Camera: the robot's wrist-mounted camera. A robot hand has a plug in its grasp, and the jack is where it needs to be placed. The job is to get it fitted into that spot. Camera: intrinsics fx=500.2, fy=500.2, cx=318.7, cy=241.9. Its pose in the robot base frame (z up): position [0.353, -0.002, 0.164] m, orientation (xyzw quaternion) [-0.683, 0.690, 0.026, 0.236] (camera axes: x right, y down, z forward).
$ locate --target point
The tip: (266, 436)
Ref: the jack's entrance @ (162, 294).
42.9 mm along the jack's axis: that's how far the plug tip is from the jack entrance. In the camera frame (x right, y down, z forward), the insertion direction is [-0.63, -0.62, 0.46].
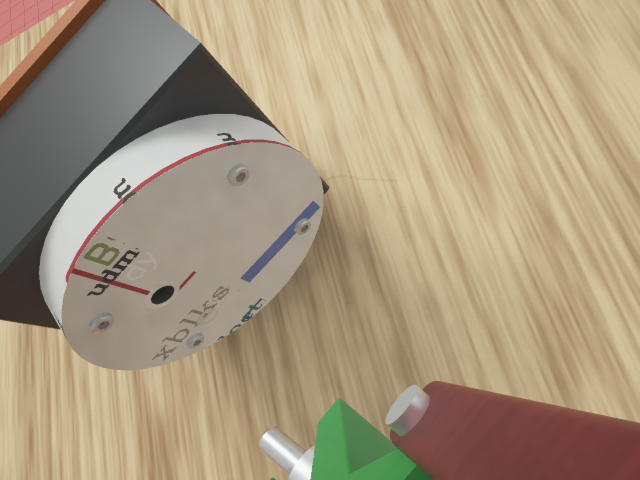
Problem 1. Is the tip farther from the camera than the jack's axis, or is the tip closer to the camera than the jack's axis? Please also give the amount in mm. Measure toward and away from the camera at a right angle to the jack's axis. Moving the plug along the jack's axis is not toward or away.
closer, 0.3 mm
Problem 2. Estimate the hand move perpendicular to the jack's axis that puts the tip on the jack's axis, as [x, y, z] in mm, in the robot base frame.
[-0.2, 0.2, -0.2]
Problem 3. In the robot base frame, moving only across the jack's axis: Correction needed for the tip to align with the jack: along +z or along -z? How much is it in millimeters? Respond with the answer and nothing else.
-z, 0.2 mm
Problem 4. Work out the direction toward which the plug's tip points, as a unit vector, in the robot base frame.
[0.48, 0.87, -0.12]
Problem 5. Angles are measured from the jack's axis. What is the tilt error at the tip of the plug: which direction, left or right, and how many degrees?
Left, 12°
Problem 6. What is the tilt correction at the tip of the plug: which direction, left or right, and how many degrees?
Right, 12°
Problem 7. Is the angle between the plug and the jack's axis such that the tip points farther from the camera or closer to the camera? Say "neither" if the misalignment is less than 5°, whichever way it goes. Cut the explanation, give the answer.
farther
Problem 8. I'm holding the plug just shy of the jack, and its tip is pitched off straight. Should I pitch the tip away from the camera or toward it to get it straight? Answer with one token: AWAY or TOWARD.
TOWARD
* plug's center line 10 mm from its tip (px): (302, 466)
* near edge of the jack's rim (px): (158, 288)
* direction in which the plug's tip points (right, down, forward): [-0.75, -0.37, 0.56]
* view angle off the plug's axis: 63°
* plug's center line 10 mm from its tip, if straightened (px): (296, 477)
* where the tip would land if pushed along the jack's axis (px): (163, 294)
